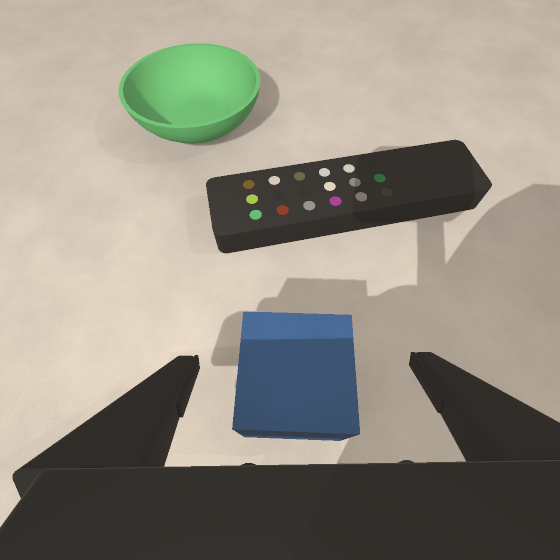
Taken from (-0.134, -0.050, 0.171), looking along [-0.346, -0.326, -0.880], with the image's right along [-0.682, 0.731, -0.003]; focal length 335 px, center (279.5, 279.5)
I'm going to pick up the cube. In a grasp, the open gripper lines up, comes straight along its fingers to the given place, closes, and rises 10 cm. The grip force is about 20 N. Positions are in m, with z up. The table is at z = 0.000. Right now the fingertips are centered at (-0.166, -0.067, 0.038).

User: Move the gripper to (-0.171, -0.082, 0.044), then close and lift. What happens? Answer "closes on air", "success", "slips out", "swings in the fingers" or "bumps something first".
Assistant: success

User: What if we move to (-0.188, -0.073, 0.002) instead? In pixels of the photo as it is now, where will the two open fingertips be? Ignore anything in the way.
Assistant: (238, 341) and (399, 338)

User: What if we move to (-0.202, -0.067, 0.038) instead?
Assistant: (262, 301) and (454, 299)

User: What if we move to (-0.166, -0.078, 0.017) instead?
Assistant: (193, 356) and (373, 353)

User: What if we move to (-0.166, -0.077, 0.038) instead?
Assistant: (183, 344) and (388, 341)

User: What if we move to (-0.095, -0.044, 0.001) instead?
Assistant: (120, 553) and (329, 549)

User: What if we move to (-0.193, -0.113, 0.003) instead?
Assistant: (196, 286) and (344, 284)
